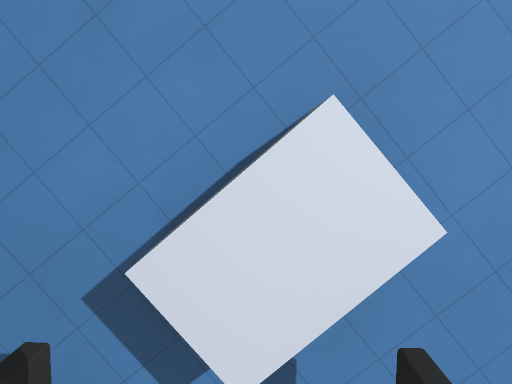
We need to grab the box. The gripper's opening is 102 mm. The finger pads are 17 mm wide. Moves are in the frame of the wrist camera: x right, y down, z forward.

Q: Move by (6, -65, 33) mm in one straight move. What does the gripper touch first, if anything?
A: The box

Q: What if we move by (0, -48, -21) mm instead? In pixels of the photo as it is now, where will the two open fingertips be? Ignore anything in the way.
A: (9, 215) and (424, 221)

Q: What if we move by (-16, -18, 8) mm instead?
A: (13, 305) and (335, 309)
